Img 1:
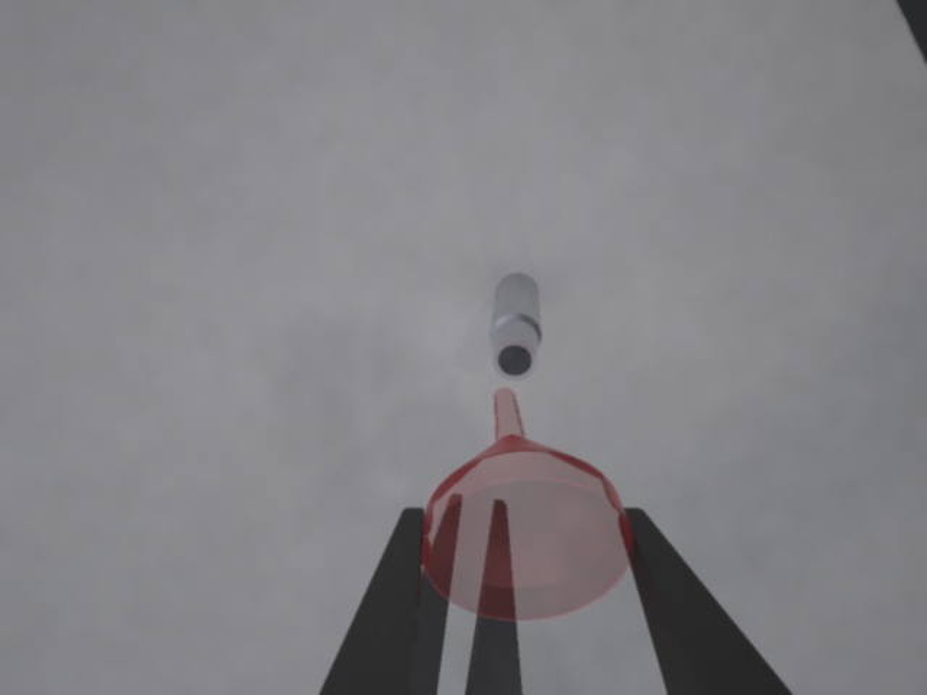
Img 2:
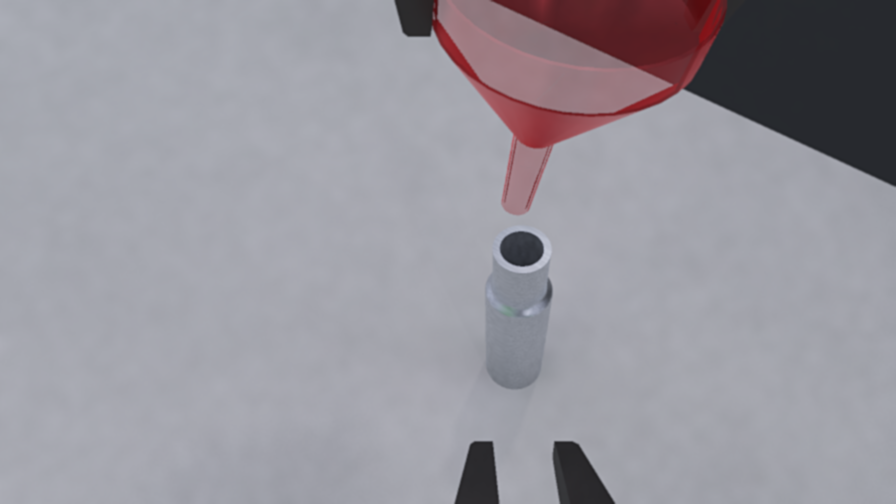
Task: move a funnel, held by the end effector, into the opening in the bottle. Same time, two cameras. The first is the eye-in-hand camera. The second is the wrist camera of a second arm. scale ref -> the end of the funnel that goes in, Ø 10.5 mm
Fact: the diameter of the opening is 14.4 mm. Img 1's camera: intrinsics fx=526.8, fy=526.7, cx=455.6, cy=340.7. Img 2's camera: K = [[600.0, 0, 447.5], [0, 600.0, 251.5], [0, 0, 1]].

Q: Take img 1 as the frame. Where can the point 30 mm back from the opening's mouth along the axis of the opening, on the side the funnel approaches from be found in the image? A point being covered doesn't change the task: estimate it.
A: (513, 396)
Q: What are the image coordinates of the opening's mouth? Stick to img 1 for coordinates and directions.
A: (514, 360)
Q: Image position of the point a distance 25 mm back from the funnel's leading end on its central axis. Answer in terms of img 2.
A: (532, 143)
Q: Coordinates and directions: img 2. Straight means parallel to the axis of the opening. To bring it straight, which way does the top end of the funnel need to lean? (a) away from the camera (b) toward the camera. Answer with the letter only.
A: a
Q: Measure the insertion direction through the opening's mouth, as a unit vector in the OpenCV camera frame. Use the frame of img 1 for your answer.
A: [0.12, -0.41, 0.90]
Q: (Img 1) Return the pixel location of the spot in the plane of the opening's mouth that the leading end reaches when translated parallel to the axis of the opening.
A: (506, 365)
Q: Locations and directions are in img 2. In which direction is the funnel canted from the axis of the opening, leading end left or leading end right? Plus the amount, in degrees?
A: 7.6 degrees left
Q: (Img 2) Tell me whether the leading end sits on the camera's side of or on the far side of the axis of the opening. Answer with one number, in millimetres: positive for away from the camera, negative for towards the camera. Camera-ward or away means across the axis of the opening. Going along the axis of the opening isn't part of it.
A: -3.2
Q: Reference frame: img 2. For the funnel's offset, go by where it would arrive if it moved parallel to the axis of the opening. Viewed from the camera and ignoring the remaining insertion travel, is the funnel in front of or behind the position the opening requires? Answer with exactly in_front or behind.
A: in_front
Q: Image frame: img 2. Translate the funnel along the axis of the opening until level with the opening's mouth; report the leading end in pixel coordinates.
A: (513, 256)
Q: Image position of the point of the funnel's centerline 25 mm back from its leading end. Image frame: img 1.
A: (510, 439)
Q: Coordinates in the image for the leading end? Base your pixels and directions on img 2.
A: (515, 203)
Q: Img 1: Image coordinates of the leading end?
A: (504, 396)
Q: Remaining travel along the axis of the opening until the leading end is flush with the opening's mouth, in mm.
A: 26.0 mm
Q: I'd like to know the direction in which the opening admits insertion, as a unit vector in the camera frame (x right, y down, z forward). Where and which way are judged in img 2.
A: [0.06, 0.58, 0.81]
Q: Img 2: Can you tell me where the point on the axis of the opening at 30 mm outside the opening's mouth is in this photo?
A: (526, 186)
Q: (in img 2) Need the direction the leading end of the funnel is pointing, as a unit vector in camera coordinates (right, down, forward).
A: [-0.07, 0.53, 0.84]
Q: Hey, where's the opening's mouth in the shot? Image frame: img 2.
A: (521, 248)
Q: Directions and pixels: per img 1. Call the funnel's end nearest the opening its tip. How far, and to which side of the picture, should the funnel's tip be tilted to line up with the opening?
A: 6.7° to the right
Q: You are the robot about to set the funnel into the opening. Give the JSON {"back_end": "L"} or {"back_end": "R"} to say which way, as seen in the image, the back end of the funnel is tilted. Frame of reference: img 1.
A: {"back_end": "R"}
